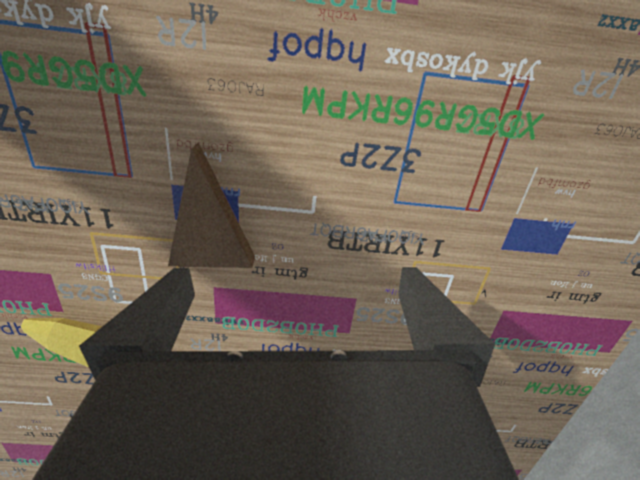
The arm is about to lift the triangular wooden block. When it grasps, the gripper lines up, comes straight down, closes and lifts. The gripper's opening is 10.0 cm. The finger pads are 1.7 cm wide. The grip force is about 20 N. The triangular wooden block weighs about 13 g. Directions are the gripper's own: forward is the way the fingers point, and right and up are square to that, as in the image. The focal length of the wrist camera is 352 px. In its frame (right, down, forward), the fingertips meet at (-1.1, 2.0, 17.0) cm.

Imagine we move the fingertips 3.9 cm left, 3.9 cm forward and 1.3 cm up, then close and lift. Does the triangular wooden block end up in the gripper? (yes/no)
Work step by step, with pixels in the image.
Open fingertips: (139, 219) and (318, 219)
Their height above the table: 0.8 cm
Way in: clear.
The fingers overlap it by 0.4 cm from their tips.
Width at the pads: 3.4 cm
Once gripped, the pads press on it about 20° from head-on.
Weight: about 13 g
Center of mass: (207, 227), 0.5 cm horizontally from the middle of where it's gripped
The pads can hold that.
Answer: yes

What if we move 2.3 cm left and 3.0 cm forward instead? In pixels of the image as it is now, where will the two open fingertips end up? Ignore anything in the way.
(166, 248) and (347, 248)

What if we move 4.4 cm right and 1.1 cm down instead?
(284, 298) and (484, 298)

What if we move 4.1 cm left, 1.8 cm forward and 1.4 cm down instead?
(131, 282) and (315, 282)

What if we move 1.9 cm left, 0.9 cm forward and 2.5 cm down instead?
(170, 307) and (355, 307)
